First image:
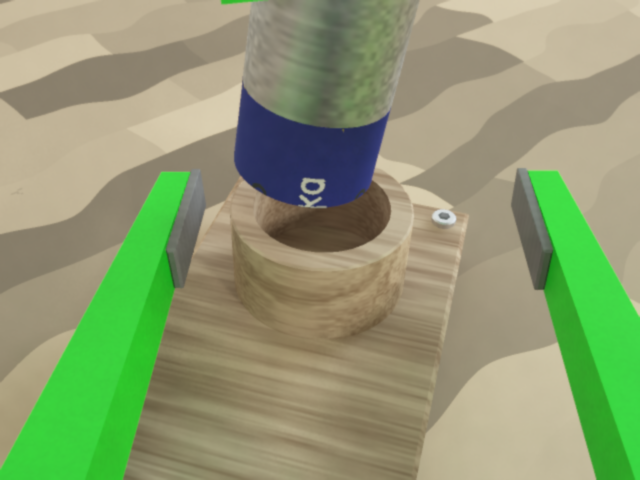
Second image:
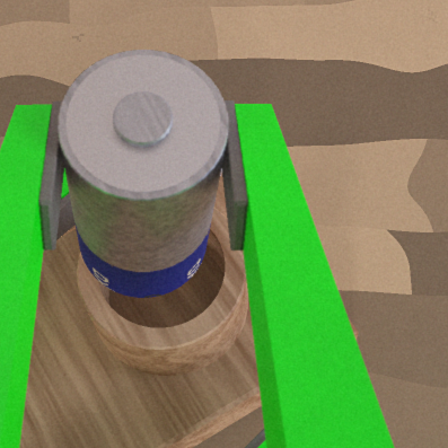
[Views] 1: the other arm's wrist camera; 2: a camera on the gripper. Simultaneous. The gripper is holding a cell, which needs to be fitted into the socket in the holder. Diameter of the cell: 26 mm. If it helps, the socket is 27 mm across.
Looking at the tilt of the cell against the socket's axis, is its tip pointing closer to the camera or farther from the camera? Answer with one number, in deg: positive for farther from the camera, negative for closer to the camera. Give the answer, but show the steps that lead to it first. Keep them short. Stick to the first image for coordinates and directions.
If it were straight, the cell would be seen about 54° from end-on
It's seen about 56° from end-on
Its top leans 56 - 54 = 2° farther from the camera, so its tip points closer to the camera
Final answer: -2
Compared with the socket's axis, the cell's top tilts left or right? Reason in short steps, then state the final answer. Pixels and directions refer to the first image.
Tip at [303, 165]
20 mm back along its center line: [321, 68]
If it were straight, that would be at [305, 68]
The difference has a component of 16.6 px right
At about 5.94 px/mm, that's 16.6 / 5.94 = 2.8 mm
Its top leans asin(2.8 / 20) = 8° that way, so its tip points left
Final answer: right
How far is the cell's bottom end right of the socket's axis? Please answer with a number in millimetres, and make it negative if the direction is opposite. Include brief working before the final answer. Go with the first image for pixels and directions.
Tip at [303, 165], socket at [322, 205]
Gap along the axis ≈ 9.4 mm
Pushed straight in, it lands at [302, 204]
Its miss has a component of 19.5 px left
Scale that way ≈ 5.13 px/mm
Offset = 19.5 / 5.13 = 3.8 mm
Final answer: -3.8
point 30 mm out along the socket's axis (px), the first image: [327, 66]
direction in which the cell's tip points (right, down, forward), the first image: [-0.17, 0.75, 0.64]
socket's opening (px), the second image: [160, 266]
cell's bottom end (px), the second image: [142, 236]
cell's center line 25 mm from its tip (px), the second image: [142, 187]
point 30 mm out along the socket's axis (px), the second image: [143, 201]
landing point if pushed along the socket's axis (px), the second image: [147, 255]
